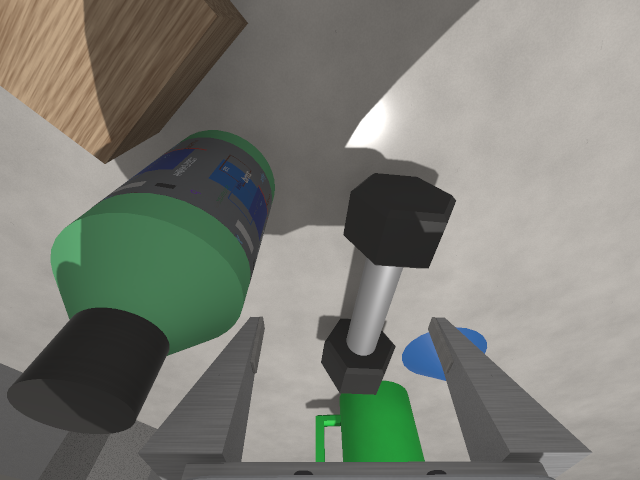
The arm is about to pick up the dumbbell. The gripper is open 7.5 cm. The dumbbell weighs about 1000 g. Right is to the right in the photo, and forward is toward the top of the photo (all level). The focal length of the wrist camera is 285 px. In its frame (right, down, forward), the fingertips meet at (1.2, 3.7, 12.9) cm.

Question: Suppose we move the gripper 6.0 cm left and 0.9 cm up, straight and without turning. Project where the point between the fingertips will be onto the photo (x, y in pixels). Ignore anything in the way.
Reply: (208, 339)

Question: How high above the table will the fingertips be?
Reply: 9.2 cm

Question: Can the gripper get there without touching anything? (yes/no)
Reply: no
